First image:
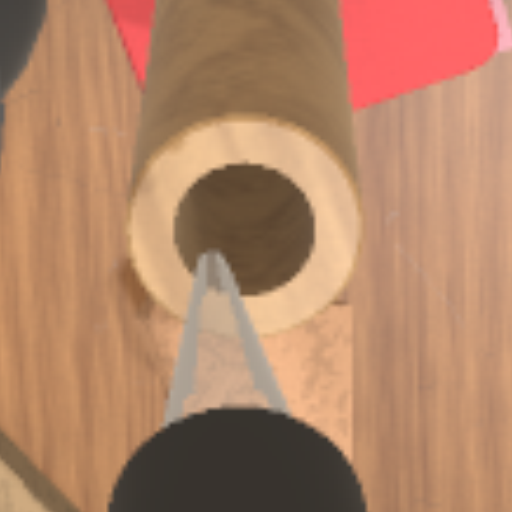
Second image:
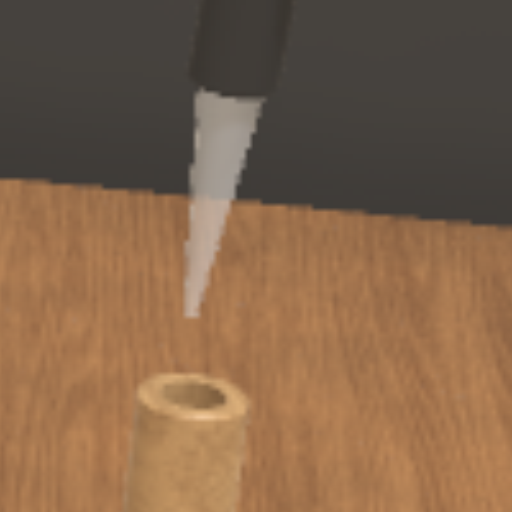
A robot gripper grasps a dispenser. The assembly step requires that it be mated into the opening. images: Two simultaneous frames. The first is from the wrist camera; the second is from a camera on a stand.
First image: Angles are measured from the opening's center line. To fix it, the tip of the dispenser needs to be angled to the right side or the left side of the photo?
It needs to be angled to the right side.

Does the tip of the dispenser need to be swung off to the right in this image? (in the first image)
Yes.

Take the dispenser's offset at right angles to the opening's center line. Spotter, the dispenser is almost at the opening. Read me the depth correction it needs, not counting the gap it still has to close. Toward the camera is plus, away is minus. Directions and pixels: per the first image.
-2.2 mm

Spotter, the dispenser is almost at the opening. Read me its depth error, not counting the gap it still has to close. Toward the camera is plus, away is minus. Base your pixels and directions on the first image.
+2.2 mm
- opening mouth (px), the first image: (244, 230)
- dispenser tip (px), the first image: (211, 264)
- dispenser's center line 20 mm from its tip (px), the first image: (222, 377)
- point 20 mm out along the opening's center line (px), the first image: (243, 331)
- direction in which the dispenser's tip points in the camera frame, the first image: [-0.03, -0.39, 0.92]
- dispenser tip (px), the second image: (189, 315)
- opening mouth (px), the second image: (193, 395)
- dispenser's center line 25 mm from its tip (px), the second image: (216, 172)
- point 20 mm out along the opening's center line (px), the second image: (208, 281)
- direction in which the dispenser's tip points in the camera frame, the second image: [-0.11, 0.91, 0.41]
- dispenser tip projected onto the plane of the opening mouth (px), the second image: (180, 388)
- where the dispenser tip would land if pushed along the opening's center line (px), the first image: (214, 203)
